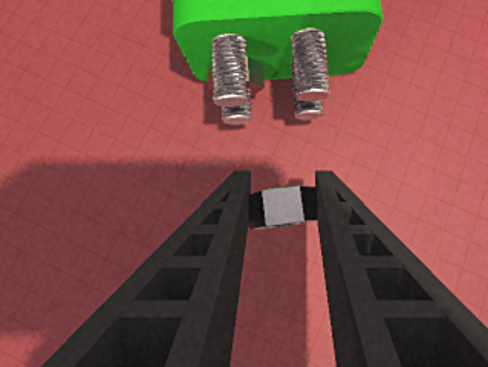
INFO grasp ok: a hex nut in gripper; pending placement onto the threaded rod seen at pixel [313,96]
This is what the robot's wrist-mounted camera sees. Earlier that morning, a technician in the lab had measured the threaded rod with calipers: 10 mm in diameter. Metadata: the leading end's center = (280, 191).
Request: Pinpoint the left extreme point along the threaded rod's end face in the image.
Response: (296, 98)
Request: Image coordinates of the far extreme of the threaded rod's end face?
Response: (313, 101)
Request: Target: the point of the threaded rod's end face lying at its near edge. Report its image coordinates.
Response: (313, 91)
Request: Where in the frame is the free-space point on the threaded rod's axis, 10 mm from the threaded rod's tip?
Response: (316, 131)
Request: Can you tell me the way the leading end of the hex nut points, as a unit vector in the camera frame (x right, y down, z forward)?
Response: [-0.13, -0.93, 0.35]
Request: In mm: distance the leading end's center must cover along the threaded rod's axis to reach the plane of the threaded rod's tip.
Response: 25.1 mm
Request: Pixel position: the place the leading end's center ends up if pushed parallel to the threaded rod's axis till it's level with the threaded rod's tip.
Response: (274, 99)
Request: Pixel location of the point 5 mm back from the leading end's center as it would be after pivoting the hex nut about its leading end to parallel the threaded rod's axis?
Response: (282, 210)
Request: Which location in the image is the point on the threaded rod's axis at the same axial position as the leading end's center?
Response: (322, 188)
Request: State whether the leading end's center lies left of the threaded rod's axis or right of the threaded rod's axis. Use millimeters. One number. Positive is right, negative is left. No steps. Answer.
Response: -10.9
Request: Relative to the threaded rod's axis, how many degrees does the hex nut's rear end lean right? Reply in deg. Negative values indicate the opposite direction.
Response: 4
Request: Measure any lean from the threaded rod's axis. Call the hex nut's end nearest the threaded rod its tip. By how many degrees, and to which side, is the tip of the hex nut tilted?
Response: 4° to the left
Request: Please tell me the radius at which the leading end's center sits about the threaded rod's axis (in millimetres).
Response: 10.9 mm
